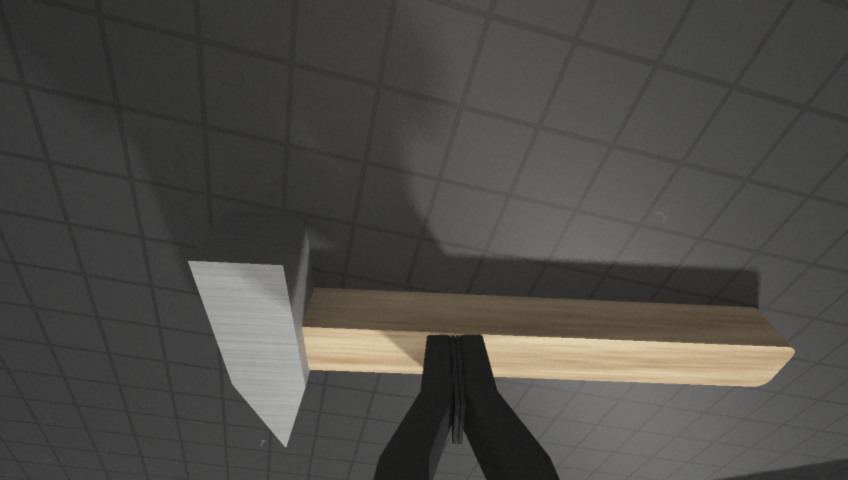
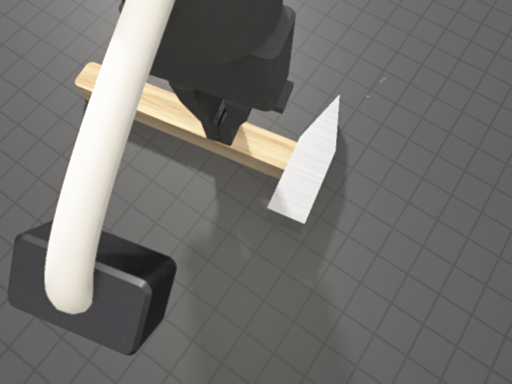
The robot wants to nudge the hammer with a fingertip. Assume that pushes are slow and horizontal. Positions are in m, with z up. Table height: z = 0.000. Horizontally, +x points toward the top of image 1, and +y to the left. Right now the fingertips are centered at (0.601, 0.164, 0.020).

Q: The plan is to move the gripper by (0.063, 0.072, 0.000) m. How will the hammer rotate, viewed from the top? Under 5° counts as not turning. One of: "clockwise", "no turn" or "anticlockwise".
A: anticlockwise

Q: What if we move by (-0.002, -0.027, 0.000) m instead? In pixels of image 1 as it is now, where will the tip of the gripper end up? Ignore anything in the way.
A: (528, 358)

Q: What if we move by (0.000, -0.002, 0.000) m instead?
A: (458, 355)

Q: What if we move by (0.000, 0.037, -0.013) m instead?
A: (355, 327)

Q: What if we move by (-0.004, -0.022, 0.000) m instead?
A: (513, 362)
